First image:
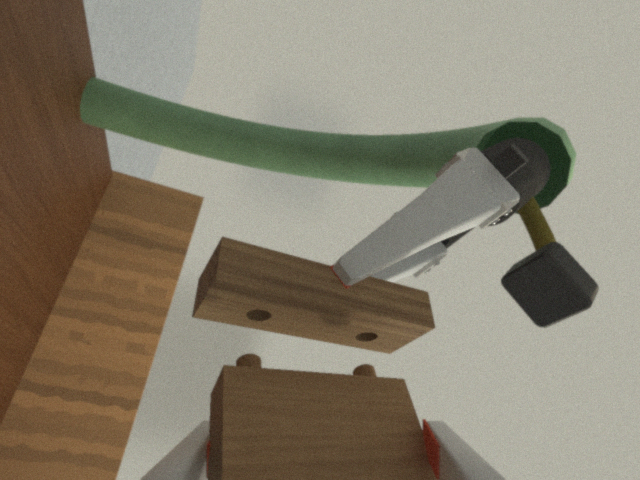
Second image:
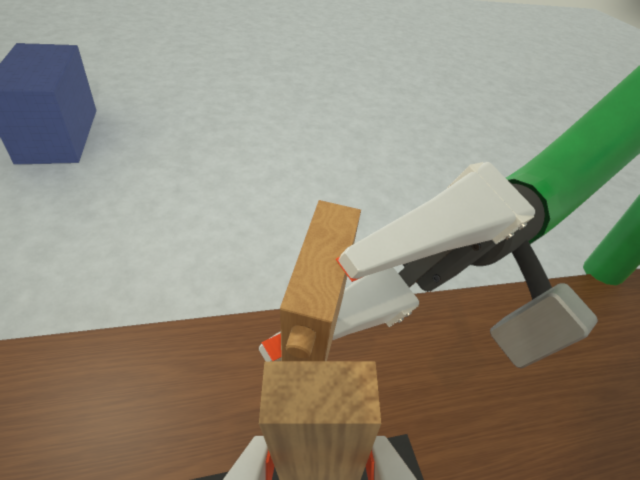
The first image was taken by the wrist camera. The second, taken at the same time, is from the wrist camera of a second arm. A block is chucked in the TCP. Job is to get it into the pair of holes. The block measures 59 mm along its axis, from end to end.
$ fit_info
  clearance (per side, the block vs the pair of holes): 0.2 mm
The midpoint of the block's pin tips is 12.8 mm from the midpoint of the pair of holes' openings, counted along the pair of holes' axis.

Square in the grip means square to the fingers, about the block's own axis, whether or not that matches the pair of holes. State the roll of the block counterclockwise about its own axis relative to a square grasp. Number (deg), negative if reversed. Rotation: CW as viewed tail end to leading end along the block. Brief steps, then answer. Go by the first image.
Across its leading end, its midline runs from (236, 358) to (372, 370)
Square in the fingers, that would run from (234, 376) to (380, 354)
So it's rolled about 23° clockwise
Answer: -23
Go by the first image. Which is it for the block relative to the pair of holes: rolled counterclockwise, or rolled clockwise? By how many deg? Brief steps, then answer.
Across its leading end, its midline runs from (236, 358) to (372, 370)
Matched to the pair of holes, that would run from (238, 355) to (370, 372)
So it's rolled about 4° counterclockwise
Answer: 4 degrees counterclockwise
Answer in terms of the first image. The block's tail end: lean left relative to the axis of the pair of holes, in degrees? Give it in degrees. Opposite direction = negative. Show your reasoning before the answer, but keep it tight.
Leading end at (309, 364)
30 mm back along its center line: (323, 449)
If it were straight, that would be at (309, 456)
The difference has a component of 13.1 px right
At about 3.15 px/mm, that's 13.1 / 3.15 = 4.2 mm
Its tail end leans asin(4.2 / 30) = 8° that way, so its leading end points left
Answer: -8
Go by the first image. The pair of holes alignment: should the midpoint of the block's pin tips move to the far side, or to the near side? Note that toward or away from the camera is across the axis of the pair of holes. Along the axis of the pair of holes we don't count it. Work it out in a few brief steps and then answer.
The first image: leading end at (309, 364), pair of holes at (315, 326)
The second image: leading end at (296, 377), pair of holes at (310, 413)
Let g be the gap along the axis, d the offset away from the first image's camera, and s the offset to the right in the first image
s ≈ -2.7 mm
In the first image it looks 13.6 mm out along the axis: 0.91 g + 0.41 d = 13.6
In the second image it looks -5.4 mm across the axis (right is positive): -0.9 d + 0.44 s = -5.4
Solving: g = 12.8 mm, d = 4.7 mm
Answer: Near side
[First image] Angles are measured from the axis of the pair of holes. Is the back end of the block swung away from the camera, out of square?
No
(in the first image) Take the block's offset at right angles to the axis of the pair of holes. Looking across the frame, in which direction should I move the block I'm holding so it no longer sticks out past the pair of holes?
To the right.
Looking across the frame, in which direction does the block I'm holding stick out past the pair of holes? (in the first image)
To the left.
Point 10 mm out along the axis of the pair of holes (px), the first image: (316, 352)
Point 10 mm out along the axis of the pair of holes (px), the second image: (311, 384)
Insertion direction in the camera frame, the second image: [0.00, 0.76, -0.65]
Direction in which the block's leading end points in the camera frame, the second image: [-0.25, 0.75, -0.61]
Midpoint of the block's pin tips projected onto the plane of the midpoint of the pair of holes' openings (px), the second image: (295, 413)
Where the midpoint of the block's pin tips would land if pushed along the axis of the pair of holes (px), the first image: (308, 332)
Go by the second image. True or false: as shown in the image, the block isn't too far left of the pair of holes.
False
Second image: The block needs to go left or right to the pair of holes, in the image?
Right
